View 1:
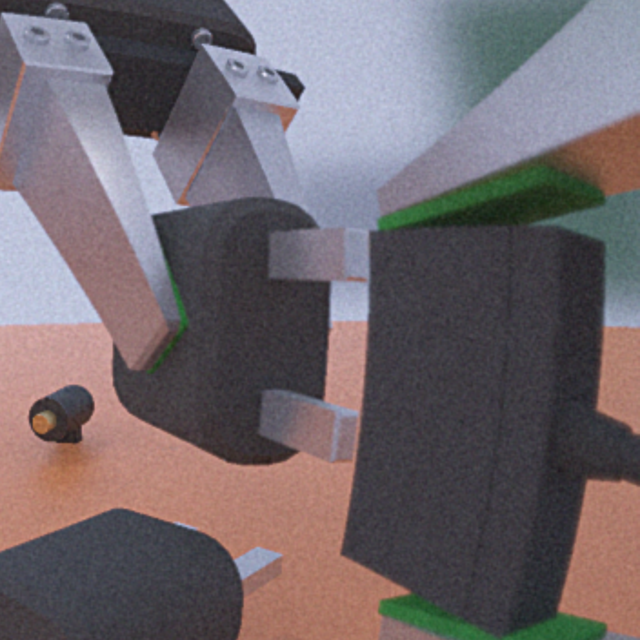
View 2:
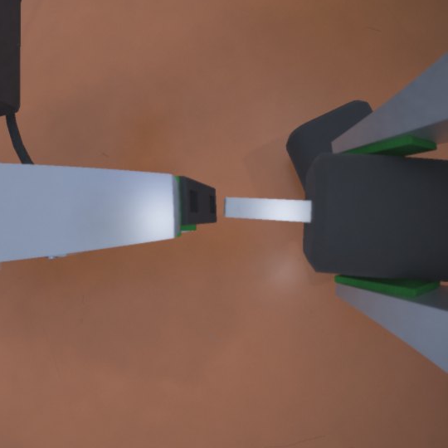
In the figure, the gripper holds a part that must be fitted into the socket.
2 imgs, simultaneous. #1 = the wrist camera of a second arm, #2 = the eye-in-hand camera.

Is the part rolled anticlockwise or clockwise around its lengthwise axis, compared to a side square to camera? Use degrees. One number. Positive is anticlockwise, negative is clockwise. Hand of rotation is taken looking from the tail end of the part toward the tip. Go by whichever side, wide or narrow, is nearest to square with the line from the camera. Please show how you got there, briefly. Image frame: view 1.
Across its tip, its midline runs from (343, 463) to (358, 228)
Square to the camera, that would run from (337, 463) to (365, 229)
So it's rolled about 4° clockwise
Answer: -4
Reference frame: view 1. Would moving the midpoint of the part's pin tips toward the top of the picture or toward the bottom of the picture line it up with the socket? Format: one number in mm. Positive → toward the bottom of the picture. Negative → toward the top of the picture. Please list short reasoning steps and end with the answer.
Tip at (355, 347), socket at (390, 396)
Gap along the axis ≈ 8.5 mm
Pushed straight in, it lands at (403, 354)
Its miss has a component of 43.7 px toward the top of the picture
Scale that way ≈ 9.08 px/mm
Offset = 43.7 / 9.08 = 4.8 mm
Answer: +4.8
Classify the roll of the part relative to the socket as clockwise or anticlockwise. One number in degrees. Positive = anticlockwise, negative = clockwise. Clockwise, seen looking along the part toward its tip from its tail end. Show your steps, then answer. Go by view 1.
Across its tip, its midline runs from (343, 463) to (358, 228)
Matched to the socket, that would run from (343, 463) to (358, 228)
So it's rolled about 0°
Answer: 0
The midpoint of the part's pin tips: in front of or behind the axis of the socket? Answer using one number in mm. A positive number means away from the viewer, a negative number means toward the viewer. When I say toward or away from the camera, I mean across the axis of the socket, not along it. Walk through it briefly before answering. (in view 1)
View 1: tip at (355, 347), socket at (390, 396)
View 2: tip at (233, 208), socket at (204, 203)
Let g be the gap along the axis, d the offset away from view 1's camera, and s the offset downward in view 1
s ≈ -4.8 mm
In view 1 it looks 5.6 mm out along the axis: 0.75 g - 0.66 d - 0.02 s = 5.6
In view 2 it looks 1.6 mm across the axis (down is positive): 1.0 d - 0.05 s = 1.6
Solving: g = 8.5 mm, d = 1.4 mm
Answer: +1.4
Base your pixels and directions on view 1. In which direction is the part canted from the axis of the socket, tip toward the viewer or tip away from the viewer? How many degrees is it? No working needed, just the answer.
5° toward
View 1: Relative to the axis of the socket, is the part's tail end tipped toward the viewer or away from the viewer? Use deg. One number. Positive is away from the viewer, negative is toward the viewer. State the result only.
+5
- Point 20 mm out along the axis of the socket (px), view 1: (286, 374)
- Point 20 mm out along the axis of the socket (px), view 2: (279, 199)
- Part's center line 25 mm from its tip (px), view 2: (332, 214)
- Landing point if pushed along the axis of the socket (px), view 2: (200, 209)
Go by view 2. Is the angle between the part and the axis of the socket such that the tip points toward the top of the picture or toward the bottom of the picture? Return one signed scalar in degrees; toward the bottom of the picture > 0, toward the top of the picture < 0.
-5
